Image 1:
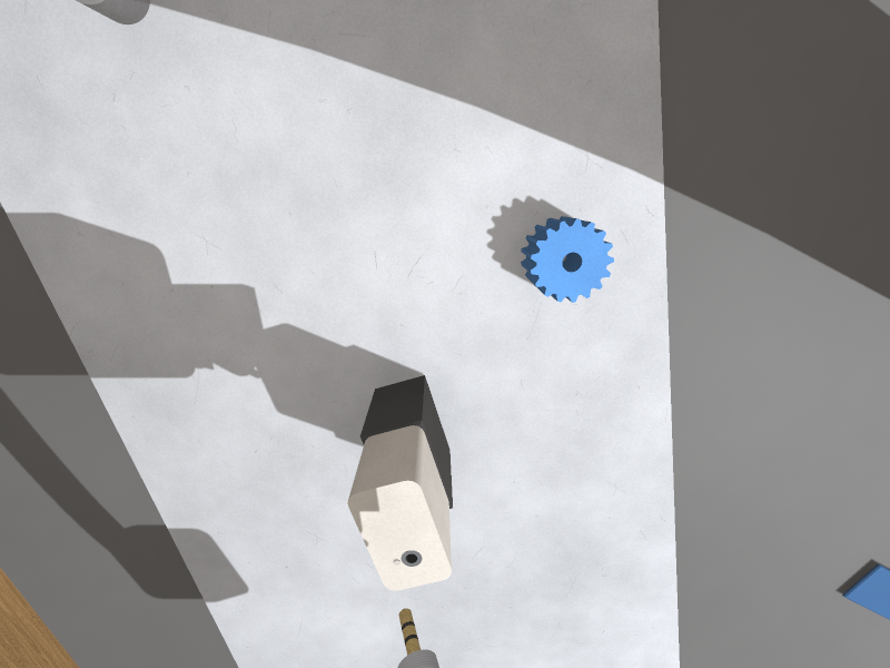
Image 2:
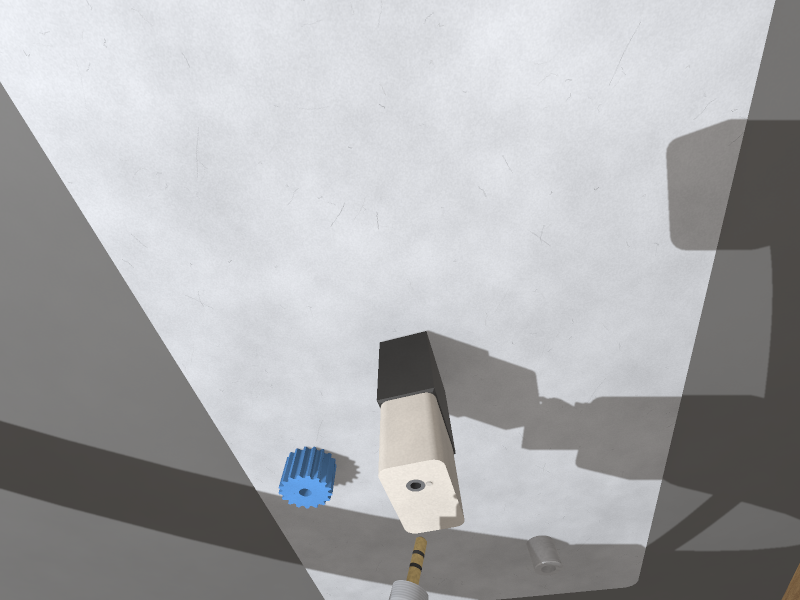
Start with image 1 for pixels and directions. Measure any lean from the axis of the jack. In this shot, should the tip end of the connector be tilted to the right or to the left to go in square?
It should be tilted to the right.
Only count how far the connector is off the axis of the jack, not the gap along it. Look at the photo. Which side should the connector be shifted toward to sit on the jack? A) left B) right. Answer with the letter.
B
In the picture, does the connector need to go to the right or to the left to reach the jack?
It needs to go to the right.
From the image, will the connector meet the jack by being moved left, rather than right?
No
